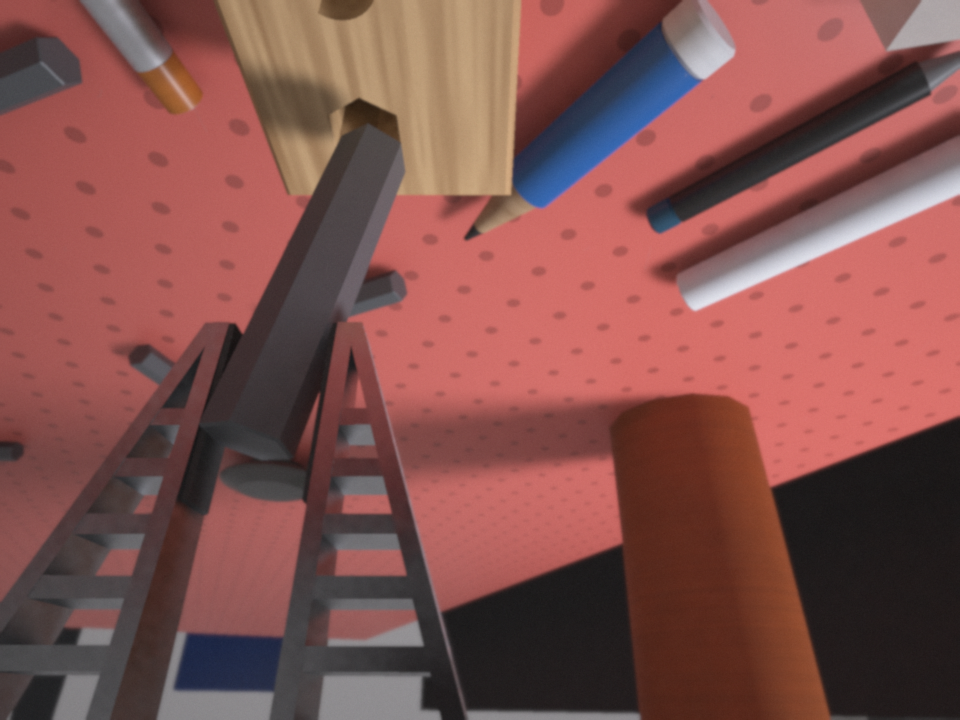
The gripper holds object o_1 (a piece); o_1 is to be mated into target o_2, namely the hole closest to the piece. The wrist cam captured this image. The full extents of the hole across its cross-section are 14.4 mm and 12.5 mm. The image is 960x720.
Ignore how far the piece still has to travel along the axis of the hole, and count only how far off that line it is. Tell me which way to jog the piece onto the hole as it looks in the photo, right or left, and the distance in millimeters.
Left, 2.2 millimeters

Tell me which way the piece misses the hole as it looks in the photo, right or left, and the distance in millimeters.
Right, 2.2 millimeters

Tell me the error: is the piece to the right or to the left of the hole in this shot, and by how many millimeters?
To the right, 2.2 millimeters

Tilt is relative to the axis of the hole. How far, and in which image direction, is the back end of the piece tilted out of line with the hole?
11° to the left

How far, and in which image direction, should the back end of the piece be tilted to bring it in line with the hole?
11° to the right

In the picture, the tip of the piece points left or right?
right

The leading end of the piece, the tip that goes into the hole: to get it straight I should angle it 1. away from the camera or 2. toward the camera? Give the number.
1

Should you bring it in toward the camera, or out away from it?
Out away from it
